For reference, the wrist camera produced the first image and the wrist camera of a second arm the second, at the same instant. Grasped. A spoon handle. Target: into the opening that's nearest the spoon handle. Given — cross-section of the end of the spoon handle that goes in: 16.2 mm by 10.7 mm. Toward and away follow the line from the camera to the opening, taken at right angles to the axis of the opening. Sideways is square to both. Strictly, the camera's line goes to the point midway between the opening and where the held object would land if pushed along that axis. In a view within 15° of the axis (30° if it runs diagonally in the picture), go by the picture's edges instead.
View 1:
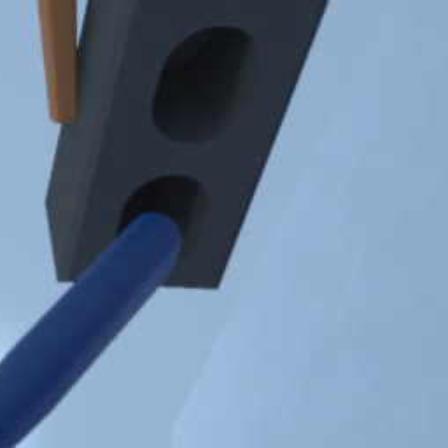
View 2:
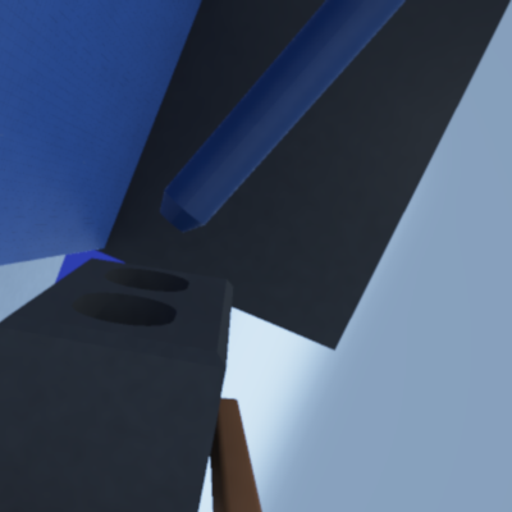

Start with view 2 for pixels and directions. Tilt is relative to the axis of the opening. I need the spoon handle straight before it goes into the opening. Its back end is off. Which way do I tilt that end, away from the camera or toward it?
Away from the camera.
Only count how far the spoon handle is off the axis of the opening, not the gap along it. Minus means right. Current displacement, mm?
-3 mm
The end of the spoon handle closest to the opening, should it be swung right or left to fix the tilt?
It should be swung right.
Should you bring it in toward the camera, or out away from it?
Out away from it
